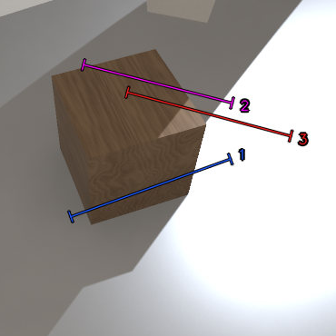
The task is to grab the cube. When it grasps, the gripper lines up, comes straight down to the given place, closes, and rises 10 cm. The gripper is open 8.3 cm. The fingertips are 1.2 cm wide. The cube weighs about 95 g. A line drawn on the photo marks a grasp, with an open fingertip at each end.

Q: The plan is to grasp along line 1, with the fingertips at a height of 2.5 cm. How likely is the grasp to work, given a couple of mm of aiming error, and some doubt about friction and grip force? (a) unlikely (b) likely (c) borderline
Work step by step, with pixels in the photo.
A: Open fingertips: (70, 216) and (230, 159)
Way in: clear.
The fingers overlap it by 2.9 cm from their tips.
Width at the pads: 5.3 cm
Once gripped, the pads press on it about 10° from head-on.
Weight: about 95 g
Center of mass: (122, 137), 2.7 cm horizontally from the middle of where it's gripped
The pads can hold that.
Answer: b
